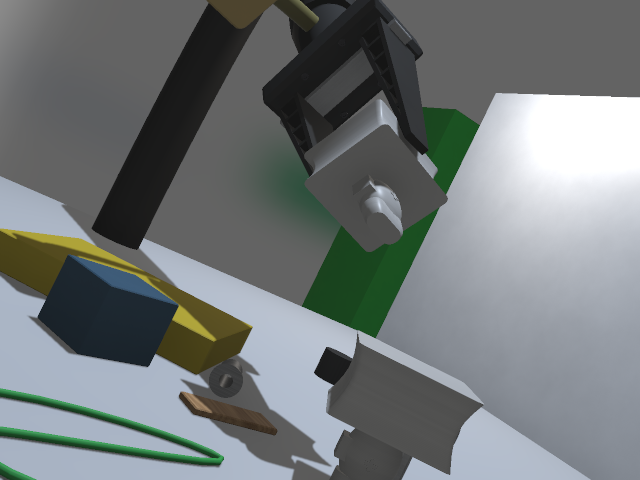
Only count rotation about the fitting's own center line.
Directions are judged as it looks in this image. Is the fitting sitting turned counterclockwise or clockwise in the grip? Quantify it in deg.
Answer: clockwise, 4 deg
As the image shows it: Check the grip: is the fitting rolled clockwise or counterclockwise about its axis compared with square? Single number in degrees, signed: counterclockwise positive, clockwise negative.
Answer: -4
